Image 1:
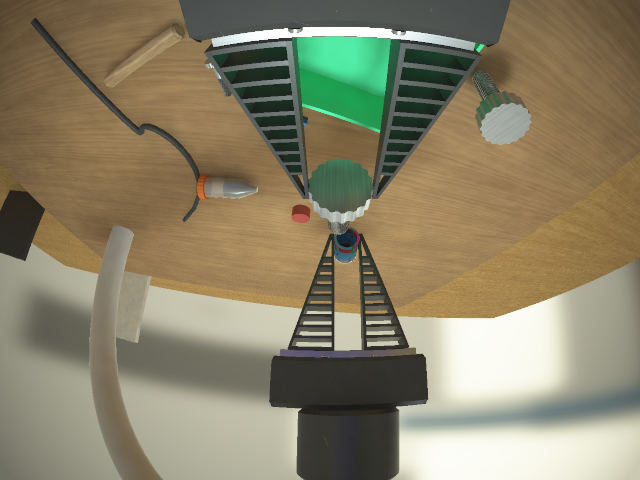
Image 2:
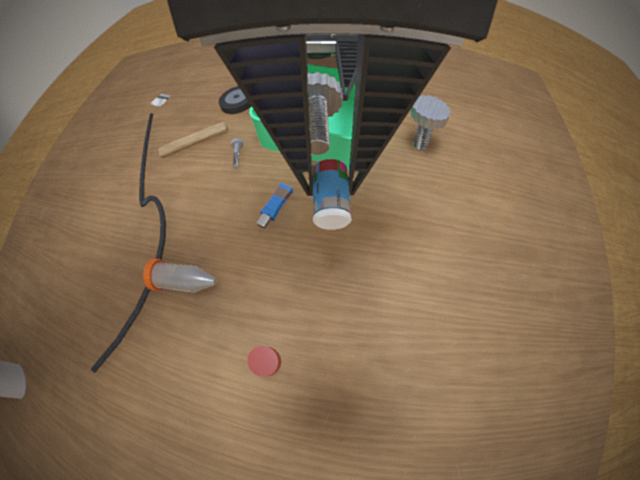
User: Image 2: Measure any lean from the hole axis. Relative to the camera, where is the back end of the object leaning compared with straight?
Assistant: Toward the camera

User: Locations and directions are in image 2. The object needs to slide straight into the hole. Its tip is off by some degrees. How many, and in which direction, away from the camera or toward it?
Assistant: 2 degrees, away from the camera.

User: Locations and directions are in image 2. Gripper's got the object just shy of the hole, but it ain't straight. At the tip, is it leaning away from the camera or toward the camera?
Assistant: Away

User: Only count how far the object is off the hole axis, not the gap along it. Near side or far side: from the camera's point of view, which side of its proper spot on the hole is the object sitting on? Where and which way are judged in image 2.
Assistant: Far side

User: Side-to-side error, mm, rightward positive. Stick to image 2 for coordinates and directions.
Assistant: -7.3 mm
